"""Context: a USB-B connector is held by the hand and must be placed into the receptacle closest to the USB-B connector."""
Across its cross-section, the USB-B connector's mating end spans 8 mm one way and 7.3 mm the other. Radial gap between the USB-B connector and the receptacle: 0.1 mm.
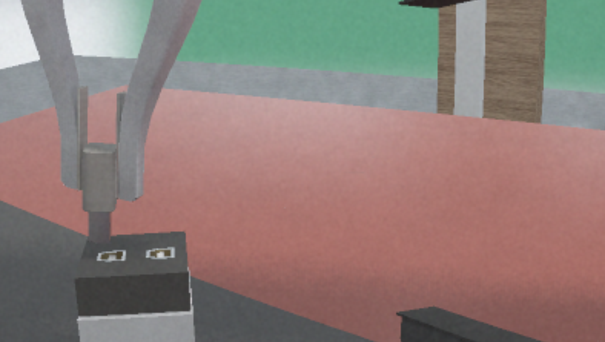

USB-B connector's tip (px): (99, 239)
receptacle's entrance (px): (111, 256)
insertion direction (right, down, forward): [0.04, 0.98, 0.17]
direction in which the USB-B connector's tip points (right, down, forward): [-0.05, 0.98, 0.22]
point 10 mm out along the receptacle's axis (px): (108, 228)

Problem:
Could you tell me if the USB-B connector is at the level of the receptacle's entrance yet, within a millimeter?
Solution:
no
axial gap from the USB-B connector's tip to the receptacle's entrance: 5.7 mm
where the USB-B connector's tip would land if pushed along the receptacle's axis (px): (101, 254)
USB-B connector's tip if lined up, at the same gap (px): (110, 240)

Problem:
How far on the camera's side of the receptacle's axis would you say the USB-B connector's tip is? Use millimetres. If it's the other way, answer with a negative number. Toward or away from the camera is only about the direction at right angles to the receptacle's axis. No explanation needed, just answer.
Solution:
-2.4

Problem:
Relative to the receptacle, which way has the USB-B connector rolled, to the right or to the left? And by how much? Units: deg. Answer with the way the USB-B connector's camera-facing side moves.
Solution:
Unclear from this view: somewhere between 8° left and 23° right. A closer look or another angle would help.

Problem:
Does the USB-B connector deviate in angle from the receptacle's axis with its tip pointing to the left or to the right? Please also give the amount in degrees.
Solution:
5° left

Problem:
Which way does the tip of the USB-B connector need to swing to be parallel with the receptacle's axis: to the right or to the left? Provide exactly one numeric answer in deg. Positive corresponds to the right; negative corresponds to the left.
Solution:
5
